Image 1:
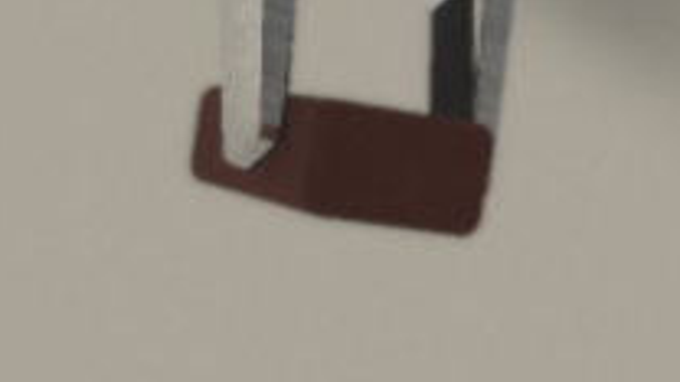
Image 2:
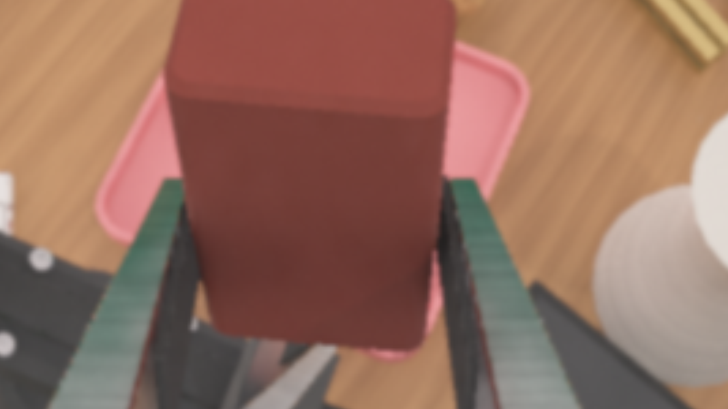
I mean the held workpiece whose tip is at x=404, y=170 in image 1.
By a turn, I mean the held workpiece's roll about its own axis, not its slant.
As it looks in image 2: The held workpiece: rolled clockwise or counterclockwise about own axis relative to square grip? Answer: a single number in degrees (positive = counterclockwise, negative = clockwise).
-7
